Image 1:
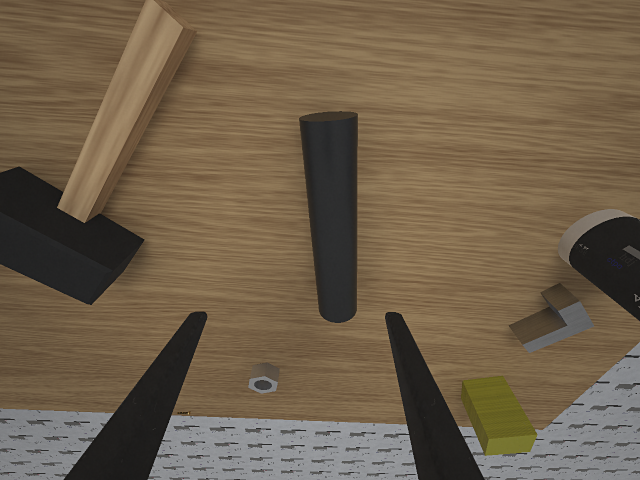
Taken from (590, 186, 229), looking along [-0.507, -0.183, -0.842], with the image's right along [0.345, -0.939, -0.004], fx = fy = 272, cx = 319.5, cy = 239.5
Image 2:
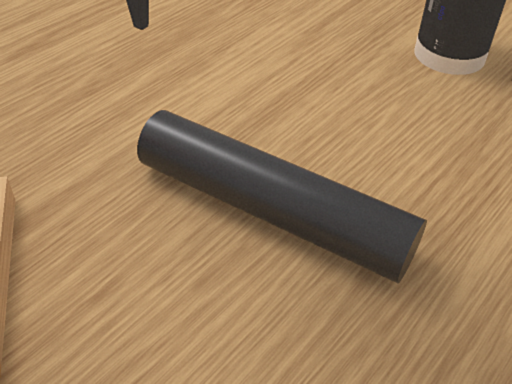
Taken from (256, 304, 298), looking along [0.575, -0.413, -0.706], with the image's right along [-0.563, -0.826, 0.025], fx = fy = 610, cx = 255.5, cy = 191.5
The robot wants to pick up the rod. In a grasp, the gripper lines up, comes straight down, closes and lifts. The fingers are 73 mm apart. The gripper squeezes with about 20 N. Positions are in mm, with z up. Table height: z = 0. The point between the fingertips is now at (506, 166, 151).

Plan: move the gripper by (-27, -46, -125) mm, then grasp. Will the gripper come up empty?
No

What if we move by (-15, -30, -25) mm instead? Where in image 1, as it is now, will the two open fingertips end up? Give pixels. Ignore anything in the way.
(276, 310) and (412, 310)

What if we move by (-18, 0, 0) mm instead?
(200, 340) and (365, 341)

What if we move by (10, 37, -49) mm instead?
(170, 211) and (312, 212)

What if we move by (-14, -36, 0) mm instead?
(283, 353) and (442, 353)

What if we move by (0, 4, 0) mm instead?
(197, 312) and (376, 313)

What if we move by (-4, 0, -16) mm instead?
(217, 295) and (374, 295)

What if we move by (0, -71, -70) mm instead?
(351, 260) and (459, 260)
